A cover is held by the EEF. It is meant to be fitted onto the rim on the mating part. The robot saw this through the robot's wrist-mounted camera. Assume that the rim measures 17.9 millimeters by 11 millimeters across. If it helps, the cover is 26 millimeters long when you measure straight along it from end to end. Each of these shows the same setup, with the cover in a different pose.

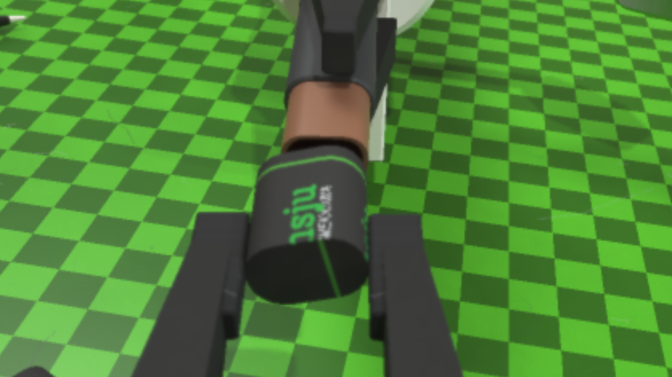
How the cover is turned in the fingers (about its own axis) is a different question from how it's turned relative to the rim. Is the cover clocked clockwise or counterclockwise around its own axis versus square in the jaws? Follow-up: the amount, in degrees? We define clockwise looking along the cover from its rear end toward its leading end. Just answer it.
13° counterclockwise
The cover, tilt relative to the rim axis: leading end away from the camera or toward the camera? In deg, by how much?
2° toward
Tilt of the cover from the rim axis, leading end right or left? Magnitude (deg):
2° left
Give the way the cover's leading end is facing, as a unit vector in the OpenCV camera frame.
[0.00, -0.67, 0.74]

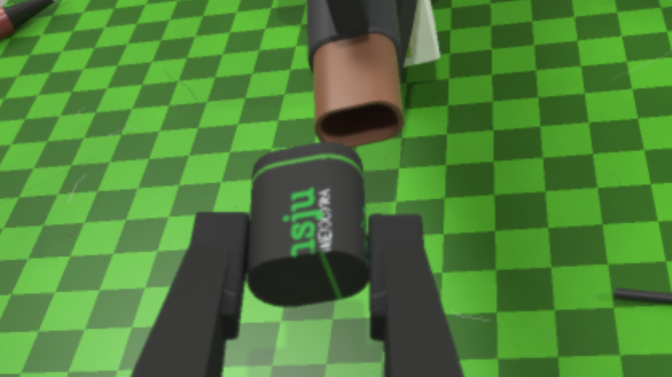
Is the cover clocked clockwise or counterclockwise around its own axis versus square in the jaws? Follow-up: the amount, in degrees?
14° counterclockwise
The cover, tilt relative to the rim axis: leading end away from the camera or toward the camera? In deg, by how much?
0°
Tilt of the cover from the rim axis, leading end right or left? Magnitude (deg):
0°
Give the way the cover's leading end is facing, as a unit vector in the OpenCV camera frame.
[-0.04, -0.77, 0.63]

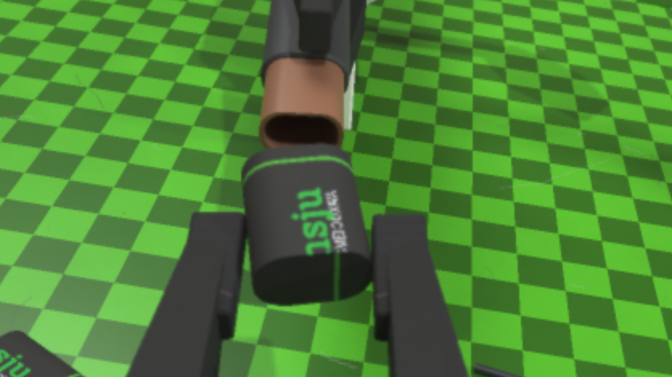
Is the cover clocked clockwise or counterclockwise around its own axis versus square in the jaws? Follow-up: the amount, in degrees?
1° clockwise
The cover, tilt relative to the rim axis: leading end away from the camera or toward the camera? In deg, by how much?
7° toward
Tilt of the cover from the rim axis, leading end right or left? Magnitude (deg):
9° left
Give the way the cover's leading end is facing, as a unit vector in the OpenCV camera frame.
[-0.15, -0.77, 0.62]

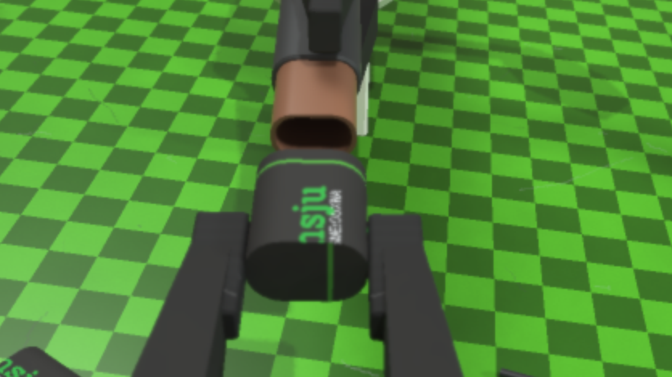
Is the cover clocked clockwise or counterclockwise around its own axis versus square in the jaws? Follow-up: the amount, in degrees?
0°
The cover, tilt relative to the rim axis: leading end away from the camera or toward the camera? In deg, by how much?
0°
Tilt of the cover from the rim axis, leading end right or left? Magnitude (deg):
0°
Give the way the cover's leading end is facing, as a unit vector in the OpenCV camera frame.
[0.00, -0.67, 0.74]

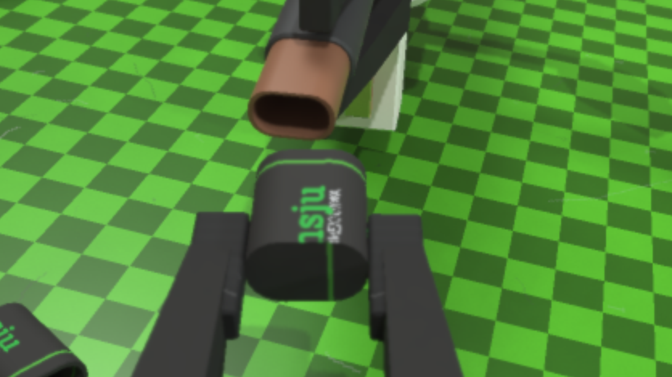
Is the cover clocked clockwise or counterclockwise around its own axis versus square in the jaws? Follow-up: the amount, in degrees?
1° counterclockwise
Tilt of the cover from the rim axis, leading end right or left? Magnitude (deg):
8° left
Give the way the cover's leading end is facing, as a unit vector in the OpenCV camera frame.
[0.00, -0.67, 0.74]

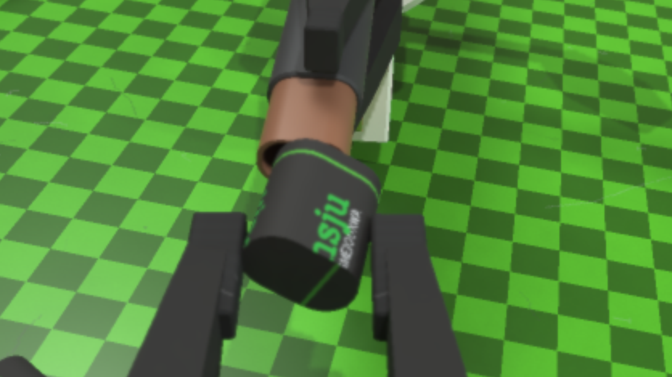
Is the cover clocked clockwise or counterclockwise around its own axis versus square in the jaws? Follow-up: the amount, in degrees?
28° clockwise
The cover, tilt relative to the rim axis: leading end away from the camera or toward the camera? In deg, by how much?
3° toward
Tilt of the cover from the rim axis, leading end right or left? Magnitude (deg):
5° right
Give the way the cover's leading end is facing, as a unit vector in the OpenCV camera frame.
[0.17, -0.71, 0.68]

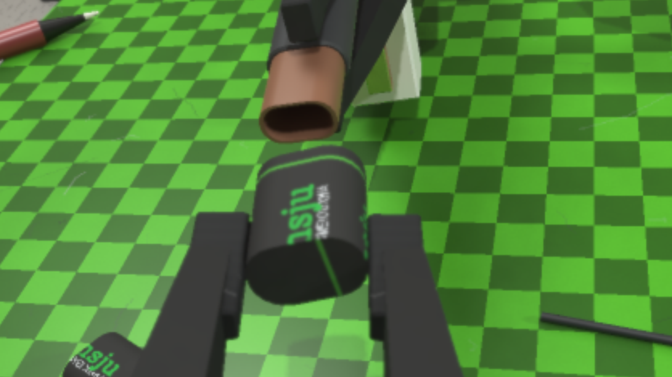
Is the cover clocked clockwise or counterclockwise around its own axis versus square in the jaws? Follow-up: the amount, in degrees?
16° counterclockwise
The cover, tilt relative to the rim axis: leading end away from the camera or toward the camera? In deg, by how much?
4° away
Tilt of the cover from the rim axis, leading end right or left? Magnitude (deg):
3° left
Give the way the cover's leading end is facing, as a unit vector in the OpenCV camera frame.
[0.00, -0.67, 0.74]

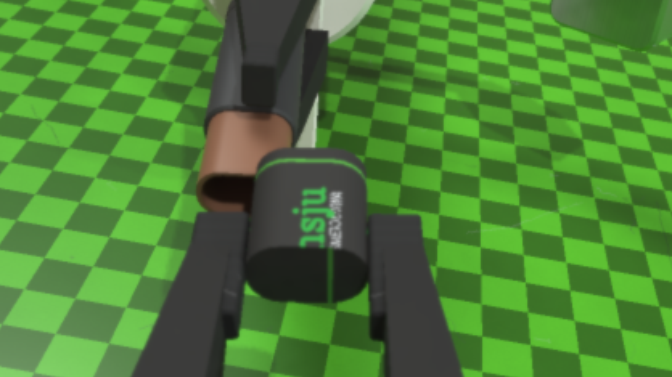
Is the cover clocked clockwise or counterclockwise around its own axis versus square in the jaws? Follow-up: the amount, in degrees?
0°
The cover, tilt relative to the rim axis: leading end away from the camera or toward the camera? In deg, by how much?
3° toward
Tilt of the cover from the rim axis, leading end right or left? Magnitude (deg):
0°
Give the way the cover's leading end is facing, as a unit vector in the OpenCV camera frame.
[0.00, -0.71, 0.70]
